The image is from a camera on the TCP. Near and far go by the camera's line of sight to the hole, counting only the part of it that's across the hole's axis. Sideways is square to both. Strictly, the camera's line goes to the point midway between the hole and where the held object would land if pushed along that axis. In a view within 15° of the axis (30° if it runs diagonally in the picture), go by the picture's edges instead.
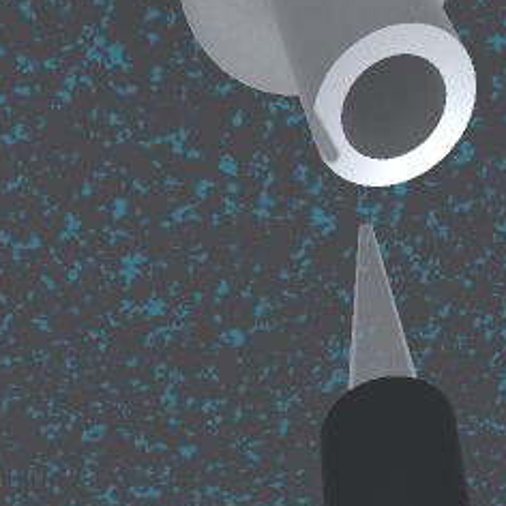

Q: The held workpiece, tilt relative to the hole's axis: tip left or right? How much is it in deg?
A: 6° right
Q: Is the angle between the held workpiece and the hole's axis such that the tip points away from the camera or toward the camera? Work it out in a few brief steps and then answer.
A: If it were straight, the held workpiece would be seen about 31° from end-on
It's seen about 26° from end-on
Its back end leans 31 - 26 = 5° toward the camera, so its tip points away from the camera
=> Away
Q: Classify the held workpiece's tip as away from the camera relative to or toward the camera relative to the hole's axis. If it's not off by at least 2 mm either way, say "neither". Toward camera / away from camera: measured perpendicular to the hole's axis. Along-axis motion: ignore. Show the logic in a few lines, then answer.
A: Tip at (365, 229), hole at (393, 108)
Gap along the axis ≈ 8.2 mm
Pushed straight in, it lands at (353, 194)
Its miss has a component of 57.0 px away from the camera
Scale that way ≈ 8.02 px/mm
Offset = 57.0 / 8.02 = 7.1 mm
=> Away
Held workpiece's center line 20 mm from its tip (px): (375, 318)
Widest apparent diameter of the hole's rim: 116 px
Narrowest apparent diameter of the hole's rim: 93 px
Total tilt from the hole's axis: 8°
